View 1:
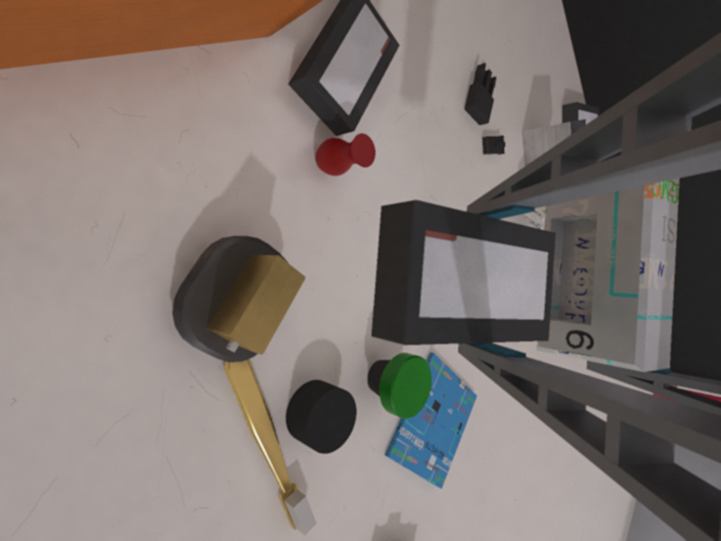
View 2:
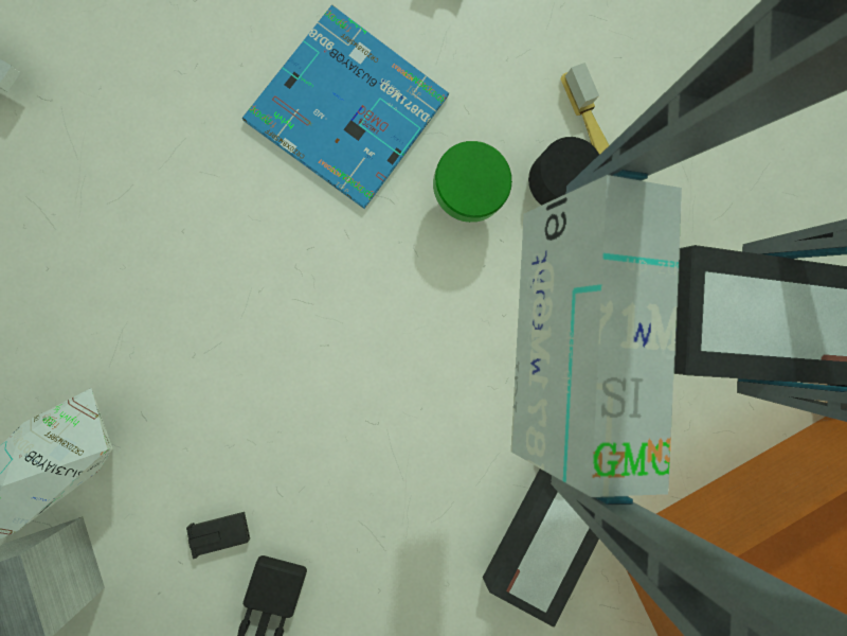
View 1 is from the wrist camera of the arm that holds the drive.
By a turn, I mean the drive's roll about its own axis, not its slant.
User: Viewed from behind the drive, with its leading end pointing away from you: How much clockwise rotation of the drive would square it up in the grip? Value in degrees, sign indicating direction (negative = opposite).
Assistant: 0
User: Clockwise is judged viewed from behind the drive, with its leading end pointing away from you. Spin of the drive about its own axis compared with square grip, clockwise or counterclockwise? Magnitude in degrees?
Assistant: 0°
